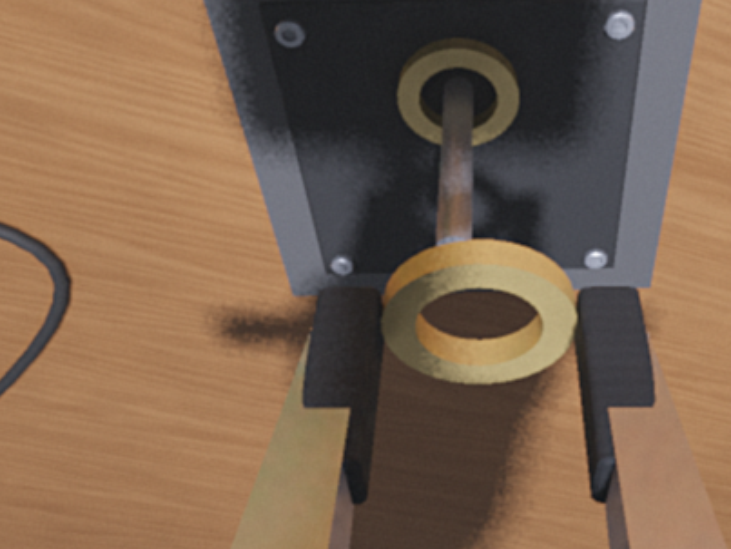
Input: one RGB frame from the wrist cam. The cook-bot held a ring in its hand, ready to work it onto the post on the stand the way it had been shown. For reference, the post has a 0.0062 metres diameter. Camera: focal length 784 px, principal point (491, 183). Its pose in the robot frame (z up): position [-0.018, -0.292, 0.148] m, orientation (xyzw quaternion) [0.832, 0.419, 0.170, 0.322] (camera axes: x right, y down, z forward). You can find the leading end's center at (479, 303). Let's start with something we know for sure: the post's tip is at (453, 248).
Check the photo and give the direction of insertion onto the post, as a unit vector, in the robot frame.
[0.00, 0.00, -1.00]
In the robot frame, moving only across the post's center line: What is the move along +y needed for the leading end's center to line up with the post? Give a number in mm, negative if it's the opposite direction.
-12.9
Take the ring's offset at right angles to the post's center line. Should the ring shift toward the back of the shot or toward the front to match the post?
Toward the back
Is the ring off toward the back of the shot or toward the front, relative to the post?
Toward the front
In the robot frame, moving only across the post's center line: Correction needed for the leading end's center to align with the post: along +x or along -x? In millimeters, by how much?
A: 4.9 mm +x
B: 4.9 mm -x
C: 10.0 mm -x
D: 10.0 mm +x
D
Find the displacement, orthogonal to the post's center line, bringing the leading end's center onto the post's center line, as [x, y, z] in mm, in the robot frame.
[10.0, -12.9, 0.0]
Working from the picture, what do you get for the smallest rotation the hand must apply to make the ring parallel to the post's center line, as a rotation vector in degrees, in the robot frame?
[0, 0, 0]
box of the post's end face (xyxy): [435, 236, 471, 261]
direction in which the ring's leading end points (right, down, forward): [-0.01, -0.68, 0.73]
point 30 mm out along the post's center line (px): (448, 403)
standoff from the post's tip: 24.4 mm
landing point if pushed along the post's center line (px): (479, 181)
